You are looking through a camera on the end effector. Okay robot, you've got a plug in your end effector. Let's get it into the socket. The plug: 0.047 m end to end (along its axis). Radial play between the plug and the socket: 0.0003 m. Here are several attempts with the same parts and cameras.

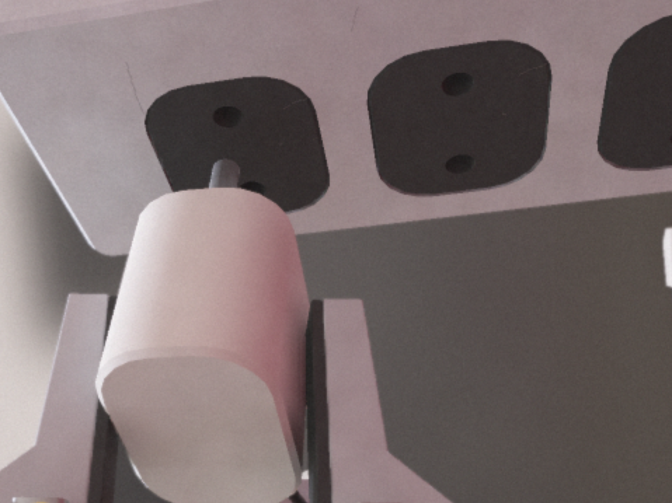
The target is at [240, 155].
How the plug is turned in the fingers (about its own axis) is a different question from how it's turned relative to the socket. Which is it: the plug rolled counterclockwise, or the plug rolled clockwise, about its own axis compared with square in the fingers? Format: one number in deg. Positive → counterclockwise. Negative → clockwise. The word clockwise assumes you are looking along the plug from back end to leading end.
12

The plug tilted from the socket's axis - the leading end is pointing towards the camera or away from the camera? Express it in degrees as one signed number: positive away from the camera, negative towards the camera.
10

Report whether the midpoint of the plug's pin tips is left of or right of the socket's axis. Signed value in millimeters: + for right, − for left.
-0.2

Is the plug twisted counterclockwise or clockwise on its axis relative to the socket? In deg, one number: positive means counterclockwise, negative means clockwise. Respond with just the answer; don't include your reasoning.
-1

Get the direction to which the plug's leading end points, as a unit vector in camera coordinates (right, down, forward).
[0.10, -0.71, 0.69]

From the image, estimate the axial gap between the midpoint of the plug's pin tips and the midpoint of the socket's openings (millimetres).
7.3

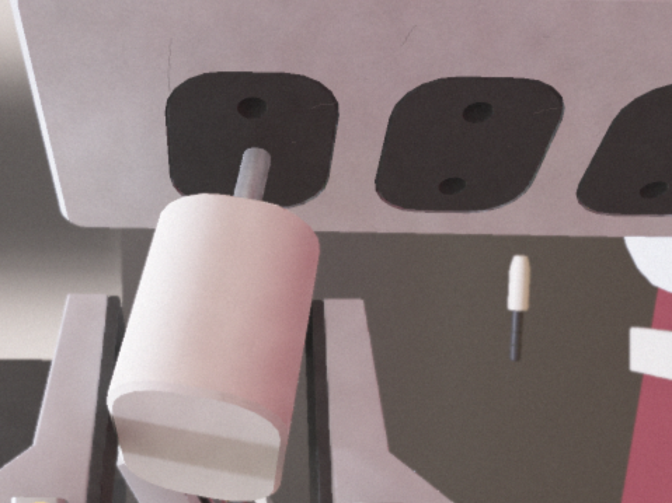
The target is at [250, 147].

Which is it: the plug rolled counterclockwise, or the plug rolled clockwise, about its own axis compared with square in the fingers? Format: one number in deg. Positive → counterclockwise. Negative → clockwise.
0

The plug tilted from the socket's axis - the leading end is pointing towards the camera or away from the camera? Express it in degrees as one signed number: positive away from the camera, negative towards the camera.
1

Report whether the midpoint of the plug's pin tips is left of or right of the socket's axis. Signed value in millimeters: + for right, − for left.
0.8

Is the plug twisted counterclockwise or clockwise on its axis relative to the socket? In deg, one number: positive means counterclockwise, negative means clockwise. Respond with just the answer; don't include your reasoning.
0

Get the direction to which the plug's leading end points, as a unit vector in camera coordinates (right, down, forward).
[0.18, -0.82, 0.54]

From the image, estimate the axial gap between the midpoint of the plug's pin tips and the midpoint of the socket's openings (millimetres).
7.7

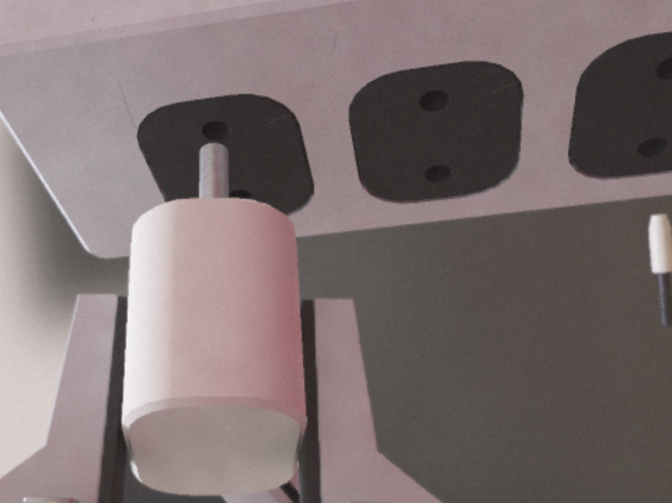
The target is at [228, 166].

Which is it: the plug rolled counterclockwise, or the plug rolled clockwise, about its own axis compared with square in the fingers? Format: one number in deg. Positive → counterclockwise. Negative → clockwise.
0

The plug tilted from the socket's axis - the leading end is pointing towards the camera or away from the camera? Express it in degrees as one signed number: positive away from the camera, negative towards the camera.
-2

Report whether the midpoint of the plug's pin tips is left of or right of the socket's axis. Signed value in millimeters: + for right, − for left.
-2.4

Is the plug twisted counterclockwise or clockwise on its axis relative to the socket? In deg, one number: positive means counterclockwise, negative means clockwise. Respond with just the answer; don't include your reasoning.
-13

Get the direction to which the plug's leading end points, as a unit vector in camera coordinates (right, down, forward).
[-0.02, -0.86, 0.51]

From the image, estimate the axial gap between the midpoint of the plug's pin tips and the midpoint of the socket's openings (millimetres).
9.6

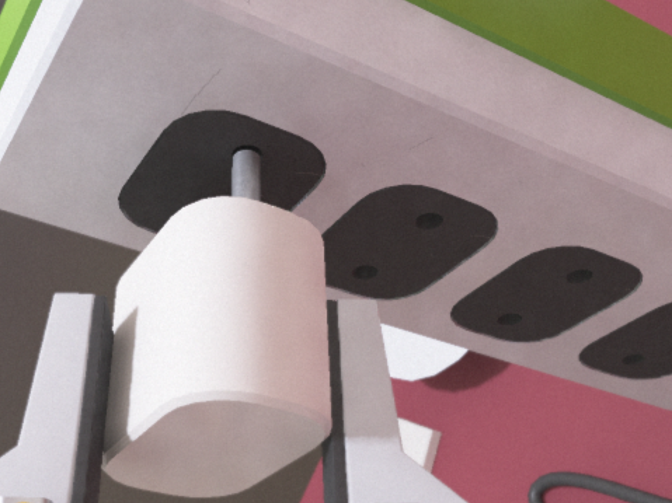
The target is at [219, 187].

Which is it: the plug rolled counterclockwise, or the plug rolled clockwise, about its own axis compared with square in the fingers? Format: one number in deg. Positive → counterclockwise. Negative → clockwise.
-28

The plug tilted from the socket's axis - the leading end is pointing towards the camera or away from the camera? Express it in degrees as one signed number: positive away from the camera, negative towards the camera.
0

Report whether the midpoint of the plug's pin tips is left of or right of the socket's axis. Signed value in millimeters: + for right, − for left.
-0.1

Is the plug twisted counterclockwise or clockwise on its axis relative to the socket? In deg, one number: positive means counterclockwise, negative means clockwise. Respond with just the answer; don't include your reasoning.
0

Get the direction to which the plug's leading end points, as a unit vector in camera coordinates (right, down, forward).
[0.01, -0.84, 0.54]

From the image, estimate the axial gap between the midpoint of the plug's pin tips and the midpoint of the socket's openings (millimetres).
0.2

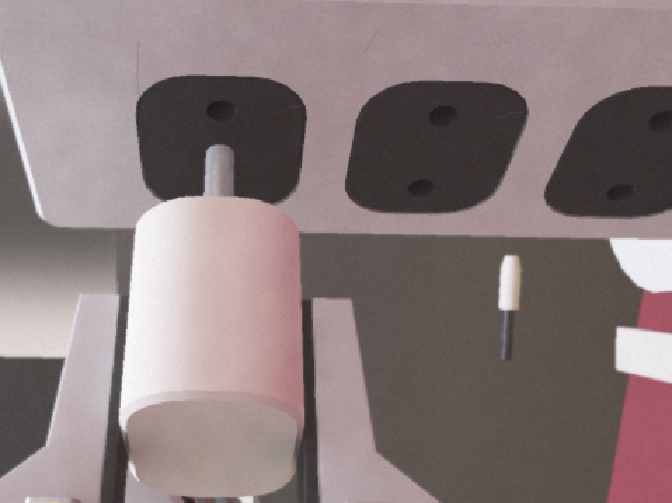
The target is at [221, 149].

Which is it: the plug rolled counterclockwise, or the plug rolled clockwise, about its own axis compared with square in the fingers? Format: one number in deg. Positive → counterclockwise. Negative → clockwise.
0

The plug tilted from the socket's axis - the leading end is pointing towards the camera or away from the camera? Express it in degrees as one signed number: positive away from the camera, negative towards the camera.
0

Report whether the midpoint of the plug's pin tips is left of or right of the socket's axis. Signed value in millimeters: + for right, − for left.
0.0

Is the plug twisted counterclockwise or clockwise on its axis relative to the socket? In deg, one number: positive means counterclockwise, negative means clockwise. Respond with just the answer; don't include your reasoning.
0

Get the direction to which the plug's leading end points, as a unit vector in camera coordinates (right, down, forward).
[0.01, -0.84, 0.54]

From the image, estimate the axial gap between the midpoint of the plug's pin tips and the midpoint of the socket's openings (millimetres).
8.5

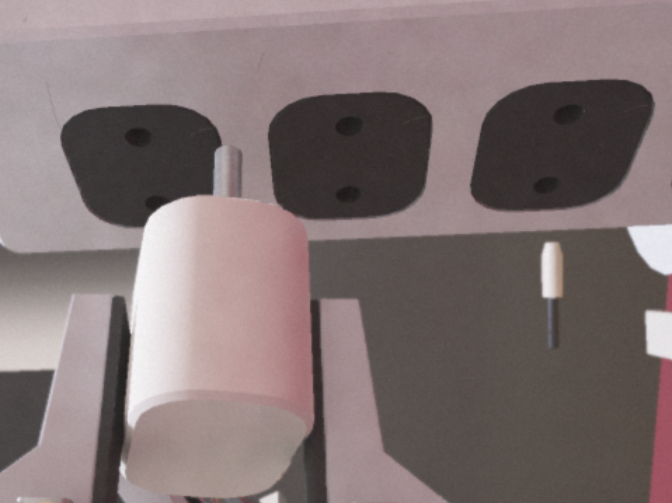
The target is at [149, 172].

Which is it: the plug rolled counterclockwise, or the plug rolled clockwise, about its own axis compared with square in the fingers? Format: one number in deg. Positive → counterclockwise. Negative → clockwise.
-9

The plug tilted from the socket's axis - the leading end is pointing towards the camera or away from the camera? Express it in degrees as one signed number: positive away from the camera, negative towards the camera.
0

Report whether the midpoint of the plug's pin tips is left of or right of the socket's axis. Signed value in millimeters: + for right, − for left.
12.2

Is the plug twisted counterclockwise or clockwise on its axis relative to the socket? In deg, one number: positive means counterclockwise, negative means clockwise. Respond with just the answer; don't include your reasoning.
-16

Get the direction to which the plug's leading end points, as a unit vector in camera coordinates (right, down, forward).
[0.01, -0.84, 0.54]

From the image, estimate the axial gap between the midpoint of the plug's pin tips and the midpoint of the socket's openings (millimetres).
11.1

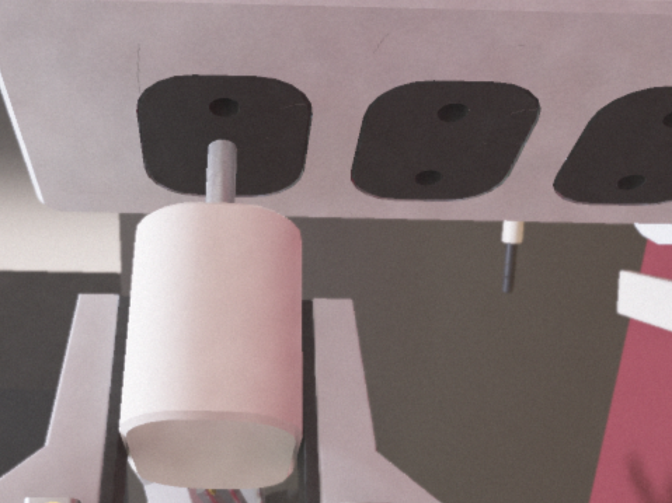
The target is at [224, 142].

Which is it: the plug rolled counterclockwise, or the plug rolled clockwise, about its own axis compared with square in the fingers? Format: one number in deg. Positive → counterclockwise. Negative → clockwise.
0

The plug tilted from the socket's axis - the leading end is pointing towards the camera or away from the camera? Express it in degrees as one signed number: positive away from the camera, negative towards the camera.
0

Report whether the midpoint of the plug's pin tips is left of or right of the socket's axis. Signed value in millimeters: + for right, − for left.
-0.2

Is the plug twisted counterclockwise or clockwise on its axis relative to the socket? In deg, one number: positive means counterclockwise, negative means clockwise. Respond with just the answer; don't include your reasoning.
0

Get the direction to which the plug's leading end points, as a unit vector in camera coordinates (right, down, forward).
[0.02, -0.89, 0.45]

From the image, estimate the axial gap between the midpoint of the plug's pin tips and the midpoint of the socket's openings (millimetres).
7.2

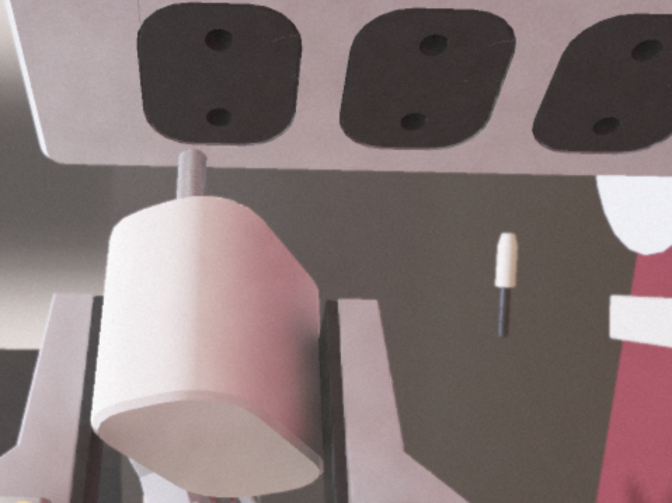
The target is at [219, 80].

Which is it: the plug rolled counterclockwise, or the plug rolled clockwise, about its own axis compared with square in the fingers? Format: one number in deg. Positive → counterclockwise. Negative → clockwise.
28

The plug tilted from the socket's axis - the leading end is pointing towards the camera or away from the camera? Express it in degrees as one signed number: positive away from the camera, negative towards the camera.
0

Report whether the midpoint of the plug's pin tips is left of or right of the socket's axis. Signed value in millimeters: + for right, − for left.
0.9

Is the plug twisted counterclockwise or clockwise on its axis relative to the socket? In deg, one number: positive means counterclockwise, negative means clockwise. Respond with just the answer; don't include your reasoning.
28

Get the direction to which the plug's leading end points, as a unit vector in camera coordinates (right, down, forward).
[0.01, -0.84, 0.54]

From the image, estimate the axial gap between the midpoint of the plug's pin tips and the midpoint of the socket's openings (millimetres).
22.2
